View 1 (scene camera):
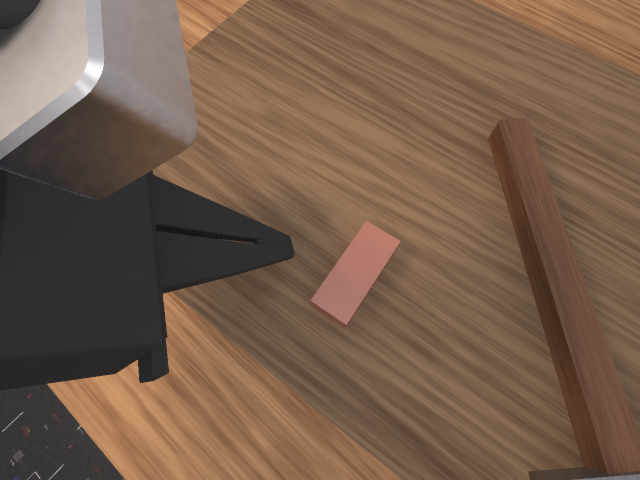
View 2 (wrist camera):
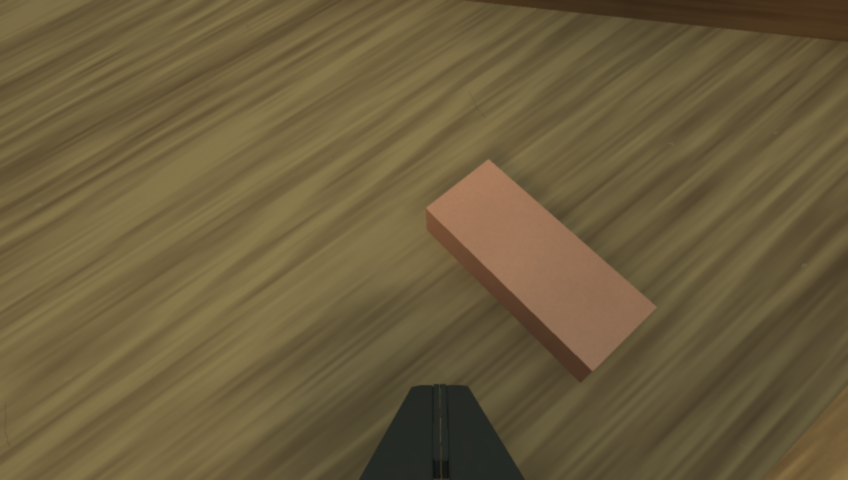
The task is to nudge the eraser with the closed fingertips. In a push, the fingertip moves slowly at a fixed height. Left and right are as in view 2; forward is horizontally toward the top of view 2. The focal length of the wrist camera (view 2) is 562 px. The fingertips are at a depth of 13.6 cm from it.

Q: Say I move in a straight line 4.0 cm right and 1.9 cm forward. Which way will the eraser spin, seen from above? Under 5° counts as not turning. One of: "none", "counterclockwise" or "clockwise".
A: counterclockwise

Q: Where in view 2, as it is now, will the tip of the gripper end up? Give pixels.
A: [594, 315]

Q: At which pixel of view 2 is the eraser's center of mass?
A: [532, 265]

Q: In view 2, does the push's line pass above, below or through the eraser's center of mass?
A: Below it

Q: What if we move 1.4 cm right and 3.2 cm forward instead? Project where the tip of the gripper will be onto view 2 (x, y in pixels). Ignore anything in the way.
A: [491, 268]

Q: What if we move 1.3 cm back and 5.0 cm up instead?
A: [439, 409]
